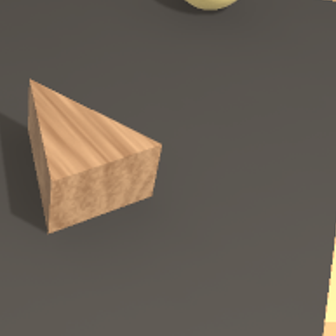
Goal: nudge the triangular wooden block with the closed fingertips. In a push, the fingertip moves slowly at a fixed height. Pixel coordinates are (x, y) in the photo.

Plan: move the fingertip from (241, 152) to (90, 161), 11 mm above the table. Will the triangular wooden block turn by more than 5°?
Yes
